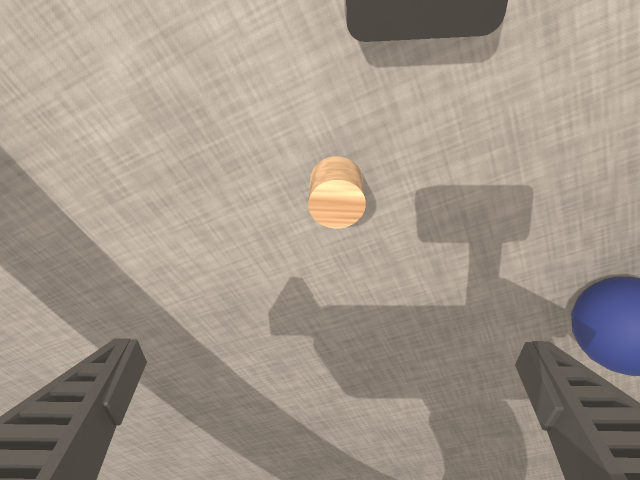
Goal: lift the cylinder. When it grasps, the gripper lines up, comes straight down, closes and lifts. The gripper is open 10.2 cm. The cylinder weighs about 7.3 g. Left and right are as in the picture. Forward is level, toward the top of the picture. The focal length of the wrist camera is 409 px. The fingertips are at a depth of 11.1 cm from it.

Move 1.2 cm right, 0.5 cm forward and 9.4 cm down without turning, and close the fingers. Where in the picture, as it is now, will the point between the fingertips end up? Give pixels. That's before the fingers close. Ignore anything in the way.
(355, 170)

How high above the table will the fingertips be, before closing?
1.6 cm

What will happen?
A finger catches its edge, and pushes it aside.

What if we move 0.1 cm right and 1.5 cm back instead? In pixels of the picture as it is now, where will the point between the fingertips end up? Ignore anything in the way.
(330, 383)

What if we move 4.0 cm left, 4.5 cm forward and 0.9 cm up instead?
(119, 235)

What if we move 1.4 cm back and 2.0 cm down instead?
(328, 327)

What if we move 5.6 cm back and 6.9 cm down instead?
(327, 306)

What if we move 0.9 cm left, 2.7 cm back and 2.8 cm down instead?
(304, 335)

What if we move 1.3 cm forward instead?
(329, 319)

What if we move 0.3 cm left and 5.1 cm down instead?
(322, 238)
